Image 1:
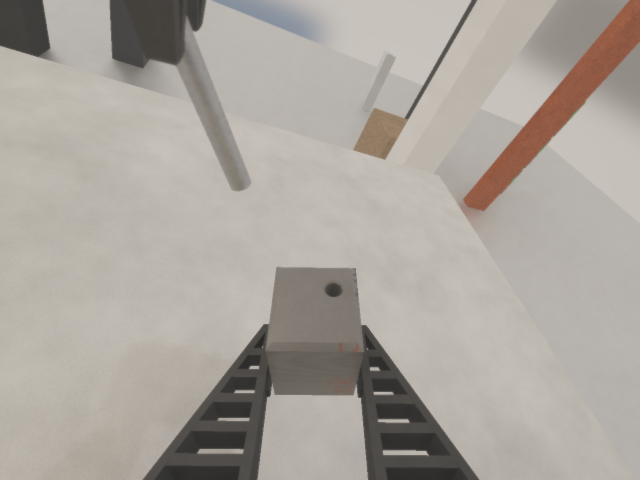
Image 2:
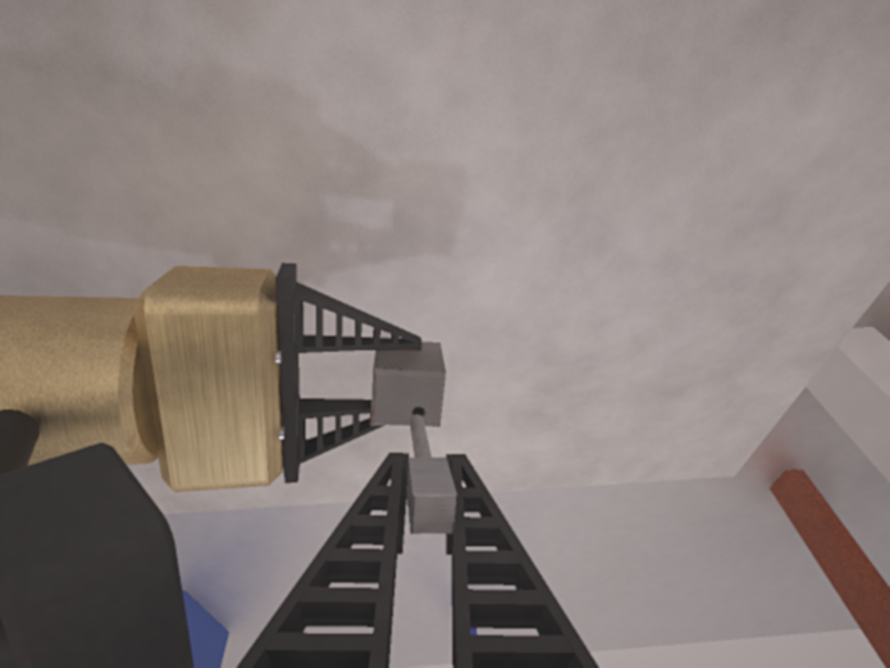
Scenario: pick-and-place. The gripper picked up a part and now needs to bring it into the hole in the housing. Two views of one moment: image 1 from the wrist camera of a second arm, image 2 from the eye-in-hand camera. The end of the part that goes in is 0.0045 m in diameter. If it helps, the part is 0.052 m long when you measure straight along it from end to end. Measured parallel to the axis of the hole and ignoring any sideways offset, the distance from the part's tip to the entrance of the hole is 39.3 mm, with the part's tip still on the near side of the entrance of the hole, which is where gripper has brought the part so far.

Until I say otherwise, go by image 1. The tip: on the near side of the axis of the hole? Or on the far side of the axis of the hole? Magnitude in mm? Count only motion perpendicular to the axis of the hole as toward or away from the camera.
Near side, 1.4 mm
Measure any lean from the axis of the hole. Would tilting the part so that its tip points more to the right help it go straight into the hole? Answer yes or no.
no
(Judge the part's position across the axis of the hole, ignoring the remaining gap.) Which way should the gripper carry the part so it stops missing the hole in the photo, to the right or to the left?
It should carry it to the right.
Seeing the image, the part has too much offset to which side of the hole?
The left
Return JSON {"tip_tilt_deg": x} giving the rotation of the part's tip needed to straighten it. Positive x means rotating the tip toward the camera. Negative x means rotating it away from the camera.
{"tip_tilt_deg": -3}
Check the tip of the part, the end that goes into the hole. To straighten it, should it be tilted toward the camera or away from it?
Away from it
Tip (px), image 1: (241,185)
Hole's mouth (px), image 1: (333,288)
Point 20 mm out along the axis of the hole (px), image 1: (337,241)
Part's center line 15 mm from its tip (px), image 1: (212,116)
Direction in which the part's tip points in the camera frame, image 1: [0.19, 0.72, 0.67]
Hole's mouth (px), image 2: (418,412)
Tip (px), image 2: (416,421)
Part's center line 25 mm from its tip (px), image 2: (422,456)
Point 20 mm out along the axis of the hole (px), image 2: (419,441)
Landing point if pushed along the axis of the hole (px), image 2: (413,365)
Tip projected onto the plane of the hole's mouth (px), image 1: (261,296)
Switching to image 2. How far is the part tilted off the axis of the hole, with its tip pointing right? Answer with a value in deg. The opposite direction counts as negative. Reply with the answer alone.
-3
